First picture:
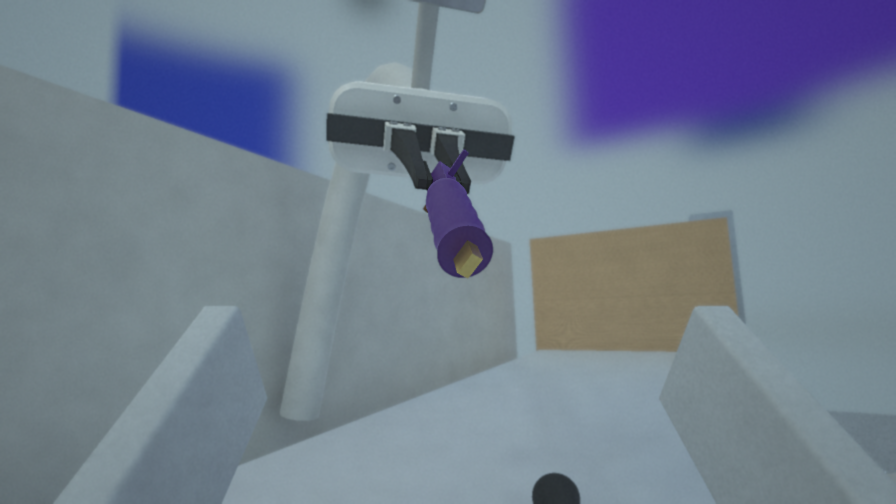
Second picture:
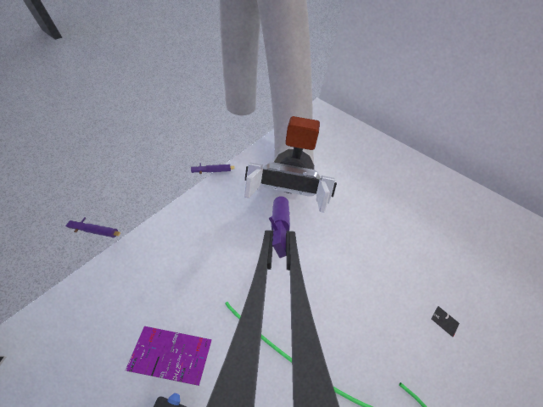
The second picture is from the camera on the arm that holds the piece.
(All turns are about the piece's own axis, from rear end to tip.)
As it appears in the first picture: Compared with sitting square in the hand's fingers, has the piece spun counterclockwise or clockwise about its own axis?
clockwise
